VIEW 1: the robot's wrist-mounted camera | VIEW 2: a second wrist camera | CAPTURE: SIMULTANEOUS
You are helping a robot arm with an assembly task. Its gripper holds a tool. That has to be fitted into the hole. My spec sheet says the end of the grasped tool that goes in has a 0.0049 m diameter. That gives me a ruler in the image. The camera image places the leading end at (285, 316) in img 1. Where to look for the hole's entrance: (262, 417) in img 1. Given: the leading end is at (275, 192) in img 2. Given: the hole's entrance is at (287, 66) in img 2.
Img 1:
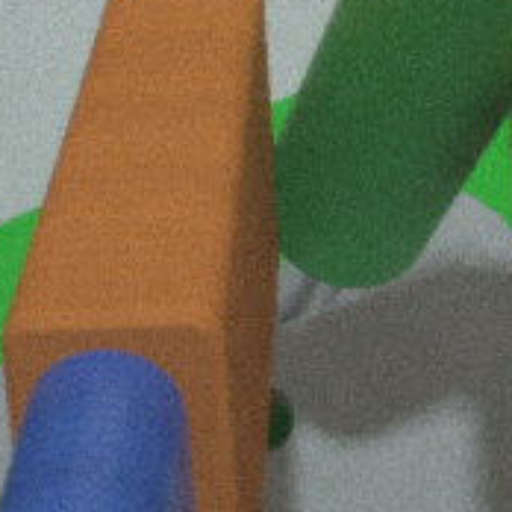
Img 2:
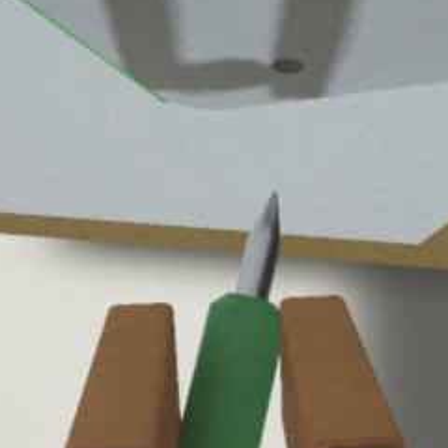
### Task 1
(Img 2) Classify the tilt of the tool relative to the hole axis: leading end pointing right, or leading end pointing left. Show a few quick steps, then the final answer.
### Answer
Leading end at (275, 192)
30 mm back along its center line: (228, 400)
If it were straight, that would be at (263, 406)
The difference has a component of 35.9 px left
At about 7.4 px/mm, that's 35.9 / 7.4 = 4.9 mm
Its rear end leans asin(4.9 / 30) = 9° that way, so its leading end points right
Final answer: right
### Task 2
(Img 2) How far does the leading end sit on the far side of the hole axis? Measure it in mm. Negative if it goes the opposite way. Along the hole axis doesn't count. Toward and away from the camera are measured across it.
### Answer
-0.1
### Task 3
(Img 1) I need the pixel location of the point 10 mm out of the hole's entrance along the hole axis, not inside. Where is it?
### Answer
(267, 371)
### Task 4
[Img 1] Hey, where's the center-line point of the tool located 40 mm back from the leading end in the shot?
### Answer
(444, 15)
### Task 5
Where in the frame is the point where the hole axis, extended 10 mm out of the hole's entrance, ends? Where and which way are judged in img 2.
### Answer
(284, 125)
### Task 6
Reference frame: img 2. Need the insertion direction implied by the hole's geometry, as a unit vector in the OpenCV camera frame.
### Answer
[0.08, -0.95, 0.31]
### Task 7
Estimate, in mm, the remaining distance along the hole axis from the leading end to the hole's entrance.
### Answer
20.7 mm
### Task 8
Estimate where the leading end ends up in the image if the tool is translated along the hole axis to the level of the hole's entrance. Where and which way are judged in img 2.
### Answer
(282, 66)
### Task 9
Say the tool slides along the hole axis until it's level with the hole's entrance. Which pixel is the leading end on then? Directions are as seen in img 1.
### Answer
(272, 418)
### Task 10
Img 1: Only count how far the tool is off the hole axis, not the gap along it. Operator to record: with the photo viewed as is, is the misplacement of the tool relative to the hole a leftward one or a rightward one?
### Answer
Rightward
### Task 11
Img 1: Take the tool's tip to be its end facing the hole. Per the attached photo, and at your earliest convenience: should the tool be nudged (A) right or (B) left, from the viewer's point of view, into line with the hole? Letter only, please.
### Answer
B
